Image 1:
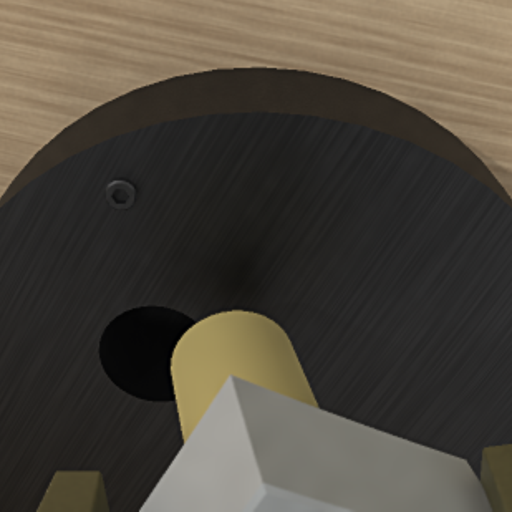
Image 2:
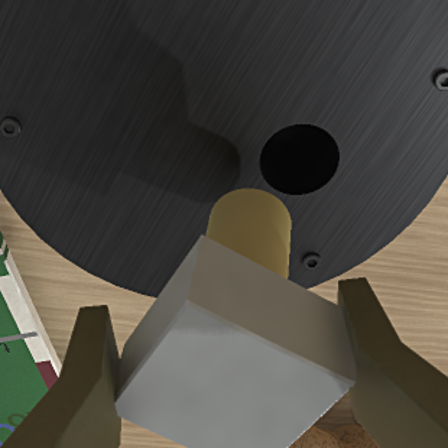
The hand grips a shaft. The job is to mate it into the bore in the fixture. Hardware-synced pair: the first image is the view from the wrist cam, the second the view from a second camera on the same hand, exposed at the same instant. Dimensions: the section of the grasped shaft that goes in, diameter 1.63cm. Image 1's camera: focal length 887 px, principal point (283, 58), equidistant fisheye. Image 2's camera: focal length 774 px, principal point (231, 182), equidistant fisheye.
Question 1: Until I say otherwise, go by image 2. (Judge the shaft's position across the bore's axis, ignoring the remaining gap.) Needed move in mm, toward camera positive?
4.1 mm
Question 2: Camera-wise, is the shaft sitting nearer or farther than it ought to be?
farther
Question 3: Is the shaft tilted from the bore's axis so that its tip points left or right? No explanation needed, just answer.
right
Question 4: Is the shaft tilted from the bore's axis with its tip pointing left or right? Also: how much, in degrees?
right, 10°
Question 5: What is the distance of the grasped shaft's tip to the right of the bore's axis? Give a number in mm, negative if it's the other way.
-12.5
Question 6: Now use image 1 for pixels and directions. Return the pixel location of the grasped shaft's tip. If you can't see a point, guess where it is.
(230, 356)
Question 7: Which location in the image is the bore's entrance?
(156, 355)
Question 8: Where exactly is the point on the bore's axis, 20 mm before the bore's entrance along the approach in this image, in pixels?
(141, 437)
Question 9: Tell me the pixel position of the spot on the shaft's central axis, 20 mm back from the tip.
(257, 445)
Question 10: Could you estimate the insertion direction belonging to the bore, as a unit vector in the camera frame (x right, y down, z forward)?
[-0.03, -0.23, 0.97]
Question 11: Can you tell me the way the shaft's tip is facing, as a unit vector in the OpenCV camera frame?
[-0.21, -0.22, 0.95]
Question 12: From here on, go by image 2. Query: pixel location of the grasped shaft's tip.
(251, 217)
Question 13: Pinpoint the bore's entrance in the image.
(299, 160)
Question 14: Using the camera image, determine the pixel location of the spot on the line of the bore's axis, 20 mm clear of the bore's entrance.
(315, 211)
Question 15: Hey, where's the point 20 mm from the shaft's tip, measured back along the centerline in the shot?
(242, 279)
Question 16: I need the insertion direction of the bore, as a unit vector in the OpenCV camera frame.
[-0.08, -0.51, 0.86]
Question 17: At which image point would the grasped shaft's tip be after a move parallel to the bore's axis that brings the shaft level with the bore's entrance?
(246, 190)
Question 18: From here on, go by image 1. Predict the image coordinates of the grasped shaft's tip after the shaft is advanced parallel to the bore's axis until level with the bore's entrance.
(232, 317)
